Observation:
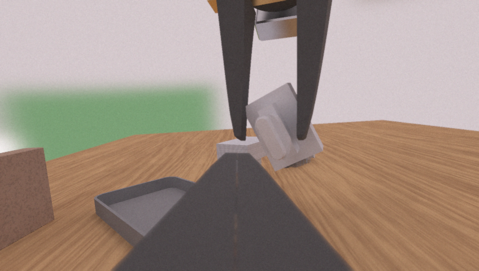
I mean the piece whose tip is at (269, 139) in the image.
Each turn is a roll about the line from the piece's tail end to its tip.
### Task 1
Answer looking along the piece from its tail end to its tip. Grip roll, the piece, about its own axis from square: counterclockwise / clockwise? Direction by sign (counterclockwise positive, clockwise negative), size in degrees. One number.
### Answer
-24.8

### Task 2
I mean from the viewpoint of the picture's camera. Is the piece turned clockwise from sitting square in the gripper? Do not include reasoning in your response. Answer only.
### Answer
no

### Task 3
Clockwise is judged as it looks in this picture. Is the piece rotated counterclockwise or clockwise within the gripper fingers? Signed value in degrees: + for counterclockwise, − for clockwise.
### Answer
24.8
